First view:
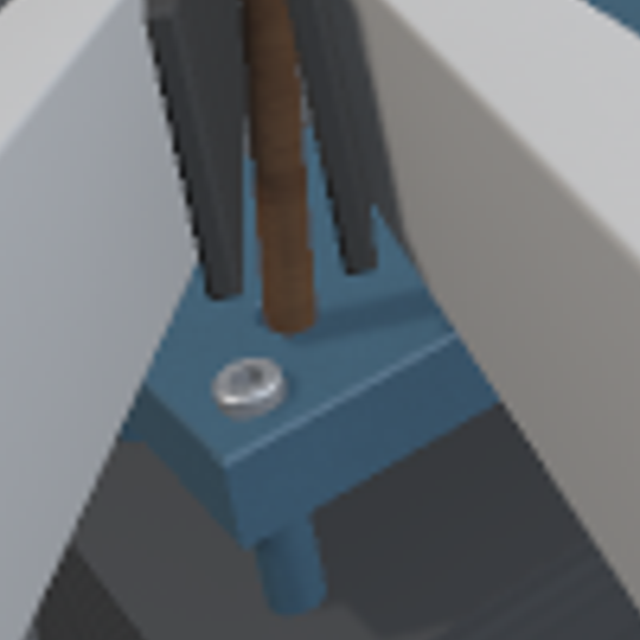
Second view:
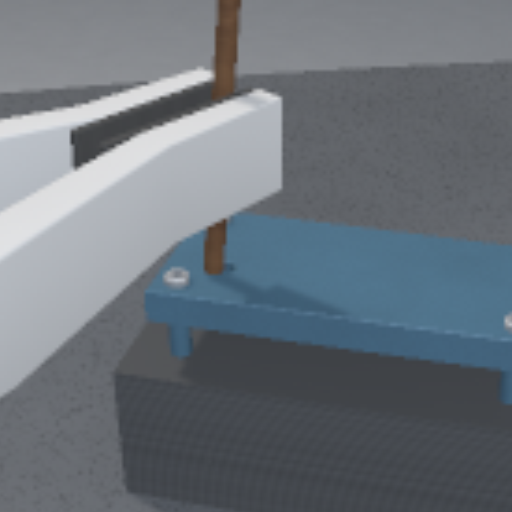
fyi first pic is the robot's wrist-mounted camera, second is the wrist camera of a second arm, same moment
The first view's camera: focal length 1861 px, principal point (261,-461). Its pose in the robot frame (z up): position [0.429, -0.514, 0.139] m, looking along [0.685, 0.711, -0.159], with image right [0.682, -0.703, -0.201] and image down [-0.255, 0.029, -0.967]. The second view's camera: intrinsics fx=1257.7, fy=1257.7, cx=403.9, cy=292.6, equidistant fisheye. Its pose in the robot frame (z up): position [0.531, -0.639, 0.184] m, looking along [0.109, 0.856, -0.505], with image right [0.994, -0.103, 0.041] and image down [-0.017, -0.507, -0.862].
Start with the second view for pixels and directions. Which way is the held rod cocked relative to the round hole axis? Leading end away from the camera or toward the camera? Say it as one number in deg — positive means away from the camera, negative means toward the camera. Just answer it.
+6

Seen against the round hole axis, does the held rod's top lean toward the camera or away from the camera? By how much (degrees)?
Toward, 6 degrees

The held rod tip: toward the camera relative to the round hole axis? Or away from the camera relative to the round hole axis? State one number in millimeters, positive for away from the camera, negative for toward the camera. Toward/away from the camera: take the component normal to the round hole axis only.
-3.2

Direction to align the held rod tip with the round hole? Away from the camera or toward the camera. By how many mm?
Away, 3.2 mm

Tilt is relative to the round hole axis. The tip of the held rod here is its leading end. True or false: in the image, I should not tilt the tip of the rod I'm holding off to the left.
True
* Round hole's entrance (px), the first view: (282,309)
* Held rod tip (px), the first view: (290,318)
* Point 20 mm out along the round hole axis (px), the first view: (234,92)
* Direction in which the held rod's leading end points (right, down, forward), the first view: [0.07, 0.98, 0.18]
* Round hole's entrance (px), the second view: (223,266)
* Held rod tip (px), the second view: (213,269)
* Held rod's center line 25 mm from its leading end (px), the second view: (218,169)
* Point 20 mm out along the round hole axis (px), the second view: (221,183)
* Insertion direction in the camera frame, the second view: [-0.04, 0.86, 0.51]
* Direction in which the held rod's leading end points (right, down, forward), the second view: [-0.13, 0.80, 0.58]
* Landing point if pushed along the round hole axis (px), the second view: (214,274)
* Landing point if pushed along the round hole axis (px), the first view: (293,332)

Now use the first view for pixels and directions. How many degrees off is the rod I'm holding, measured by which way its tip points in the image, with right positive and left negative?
-7°

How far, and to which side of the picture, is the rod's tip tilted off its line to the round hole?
7° to the left
